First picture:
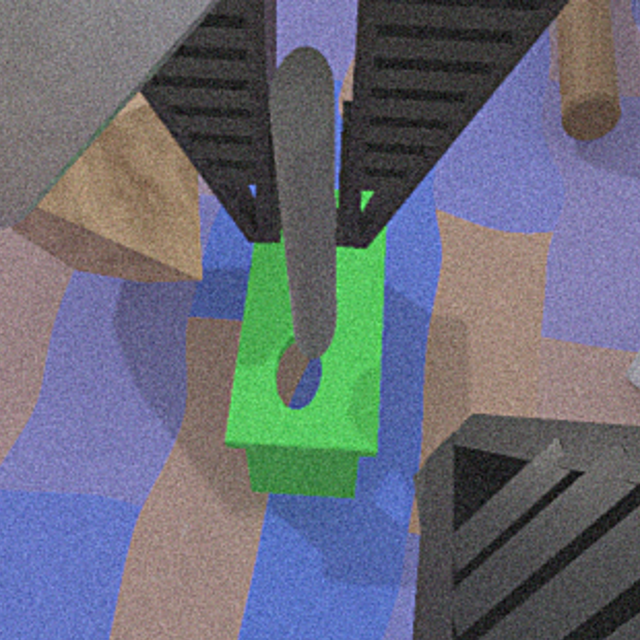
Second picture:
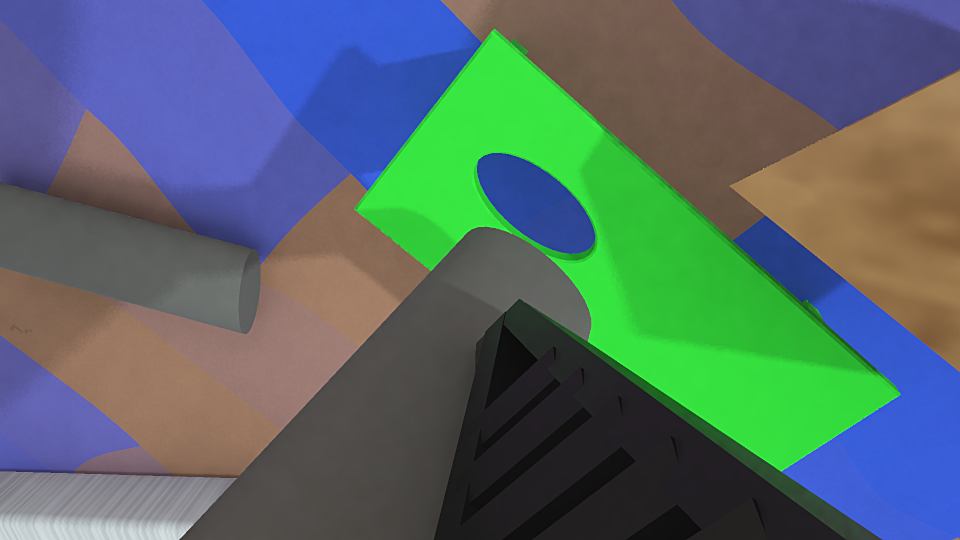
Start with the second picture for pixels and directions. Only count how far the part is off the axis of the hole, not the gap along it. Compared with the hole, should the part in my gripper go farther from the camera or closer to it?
It should go closer to the camera.

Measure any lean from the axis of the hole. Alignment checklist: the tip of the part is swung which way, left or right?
right

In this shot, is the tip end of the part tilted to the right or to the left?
It's tilted to the right.

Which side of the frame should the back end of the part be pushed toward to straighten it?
Right

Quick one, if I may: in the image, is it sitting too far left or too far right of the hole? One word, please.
right

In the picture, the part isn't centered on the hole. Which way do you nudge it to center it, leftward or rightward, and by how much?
Leftward, 1.5 mm

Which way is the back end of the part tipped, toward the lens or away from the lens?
Toward the lens
